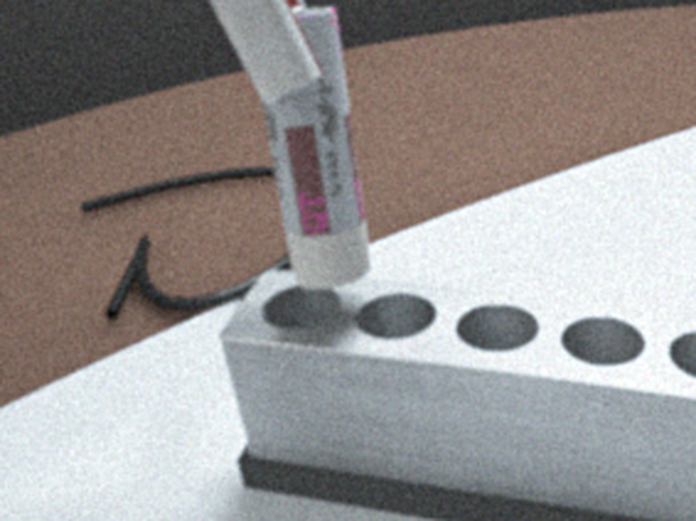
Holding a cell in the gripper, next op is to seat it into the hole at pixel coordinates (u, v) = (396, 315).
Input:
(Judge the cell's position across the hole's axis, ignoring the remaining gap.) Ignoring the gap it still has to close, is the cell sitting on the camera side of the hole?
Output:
No
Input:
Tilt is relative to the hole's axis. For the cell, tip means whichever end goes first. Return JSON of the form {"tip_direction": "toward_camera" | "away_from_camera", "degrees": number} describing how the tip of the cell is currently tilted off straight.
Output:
{"tip_direction": "toward_camera", "degrees": 11}
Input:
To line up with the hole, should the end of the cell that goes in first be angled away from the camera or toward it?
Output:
away
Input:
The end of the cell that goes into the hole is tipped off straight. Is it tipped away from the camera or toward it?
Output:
toward
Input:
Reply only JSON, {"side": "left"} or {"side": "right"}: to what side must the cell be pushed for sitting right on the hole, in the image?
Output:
{"side": "right"}
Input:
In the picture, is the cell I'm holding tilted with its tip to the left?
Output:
No
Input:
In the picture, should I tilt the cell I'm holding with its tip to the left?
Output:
Yes
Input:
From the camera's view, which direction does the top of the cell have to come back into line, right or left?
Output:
Right
